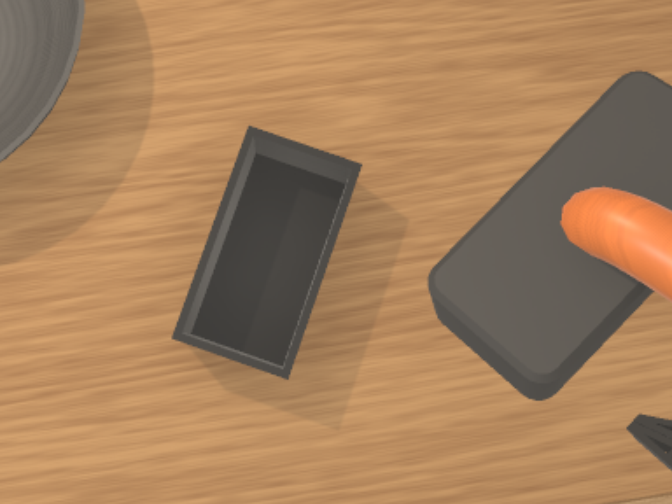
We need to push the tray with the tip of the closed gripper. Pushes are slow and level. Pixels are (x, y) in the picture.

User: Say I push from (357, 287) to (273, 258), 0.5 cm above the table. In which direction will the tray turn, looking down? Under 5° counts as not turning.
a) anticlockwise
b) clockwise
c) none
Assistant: c
